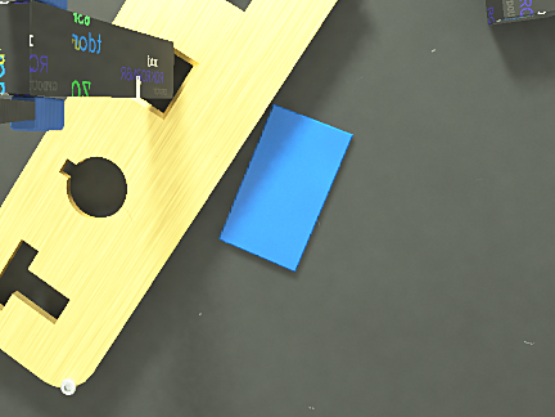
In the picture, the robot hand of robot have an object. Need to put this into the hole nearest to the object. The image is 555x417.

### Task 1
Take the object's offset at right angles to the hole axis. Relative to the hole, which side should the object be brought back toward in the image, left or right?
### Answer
Right
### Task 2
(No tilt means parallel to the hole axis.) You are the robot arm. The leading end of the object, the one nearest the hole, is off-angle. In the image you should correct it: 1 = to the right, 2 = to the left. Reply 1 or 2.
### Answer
2
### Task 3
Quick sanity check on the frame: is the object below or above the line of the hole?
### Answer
Above
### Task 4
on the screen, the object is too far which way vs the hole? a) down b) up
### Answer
b
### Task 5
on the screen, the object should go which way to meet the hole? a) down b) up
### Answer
a
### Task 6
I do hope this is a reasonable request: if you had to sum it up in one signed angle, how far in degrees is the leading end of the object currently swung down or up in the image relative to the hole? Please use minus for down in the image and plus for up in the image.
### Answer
+2.3°
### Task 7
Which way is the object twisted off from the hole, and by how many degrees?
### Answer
Counterclockwise, 30.7°
